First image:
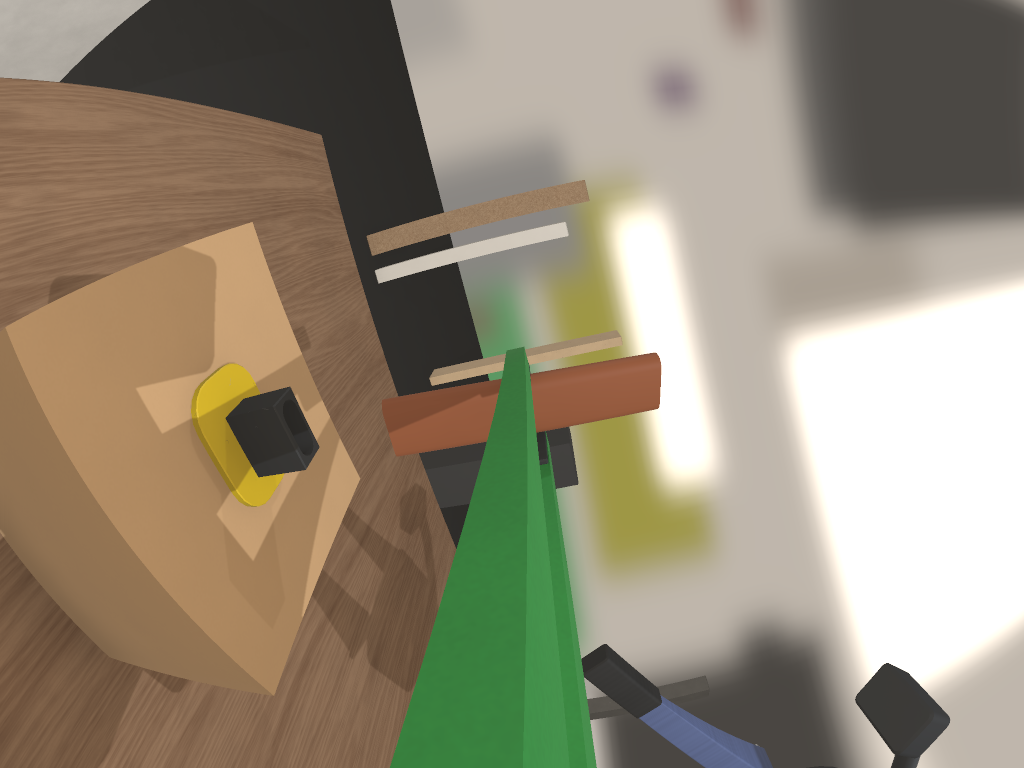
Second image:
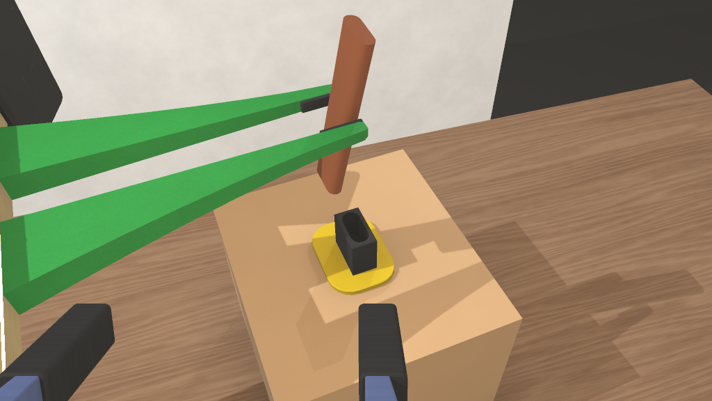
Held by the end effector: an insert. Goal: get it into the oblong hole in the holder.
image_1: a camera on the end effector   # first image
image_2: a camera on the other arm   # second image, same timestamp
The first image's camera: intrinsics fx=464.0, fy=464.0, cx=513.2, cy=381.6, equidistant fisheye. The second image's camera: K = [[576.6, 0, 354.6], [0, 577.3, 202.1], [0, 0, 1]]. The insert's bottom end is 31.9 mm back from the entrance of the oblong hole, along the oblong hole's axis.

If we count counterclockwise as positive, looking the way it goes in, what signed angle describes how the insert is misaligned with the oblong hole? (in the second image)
3°

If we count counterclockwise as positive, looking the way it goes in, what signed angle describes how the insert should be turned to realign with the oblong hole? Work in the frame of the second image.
-3°

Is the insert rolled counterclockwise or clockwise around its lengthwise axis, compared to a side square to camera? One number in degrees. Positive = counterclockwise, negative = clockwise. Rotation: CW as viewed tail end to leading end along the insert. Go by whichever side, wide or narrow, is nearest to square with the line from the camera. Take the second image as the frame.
31

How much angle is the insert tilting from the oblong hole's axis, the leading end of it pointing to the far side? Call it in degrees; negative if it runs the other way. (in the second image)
3

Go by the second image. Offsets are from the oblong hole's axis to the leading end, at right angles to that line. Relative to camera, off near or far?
Near

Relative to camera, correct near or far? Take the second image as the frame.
Far
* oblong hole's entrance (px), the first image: (298, 427)
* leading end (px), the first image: (390, 428)
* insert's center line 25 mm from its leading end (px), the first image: (493, 410)
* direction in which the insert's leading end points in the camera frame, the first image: [-0.98, 0.17, -0.07]
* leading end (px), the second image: (329, 179)
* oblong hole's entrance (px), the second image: (355, 226)
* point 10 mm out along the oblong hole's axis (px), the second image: (354, 210)
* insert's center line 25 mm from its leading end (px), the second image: (338, 131)
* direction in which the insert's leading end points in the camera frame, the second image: [-0.17, 0.65, 0.74]
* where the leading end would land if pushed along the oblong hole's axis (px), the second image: (332, 234)
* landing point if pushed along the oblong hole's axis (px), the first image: (283, 449)
